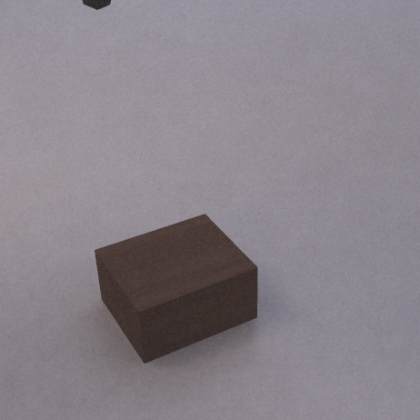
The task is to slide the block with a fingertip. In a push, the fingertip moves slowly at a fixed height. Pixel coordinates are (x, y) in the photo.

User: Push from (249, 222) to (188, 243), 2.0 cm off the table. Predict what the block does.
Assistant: It slides, and turns counterclockwise by about 15° (seen from above).
